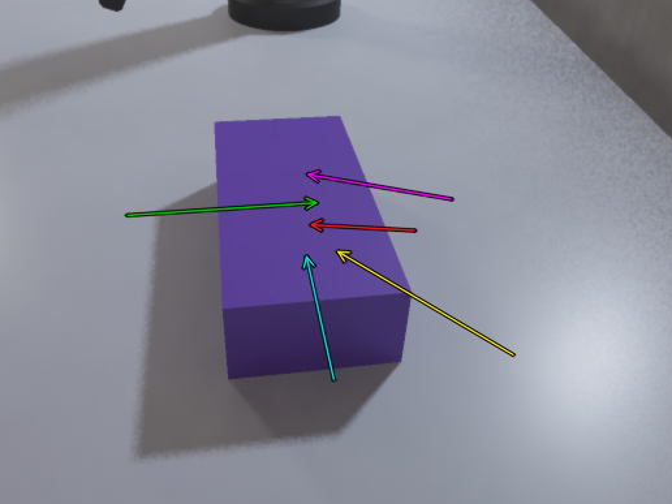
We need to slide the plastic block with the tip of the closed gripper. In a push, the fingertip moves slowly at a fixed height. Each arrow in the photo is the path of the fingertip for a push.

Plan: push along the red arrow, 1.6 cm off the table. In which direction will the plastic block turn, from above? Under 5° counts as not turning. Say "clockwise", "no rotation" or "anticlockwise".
no rotation
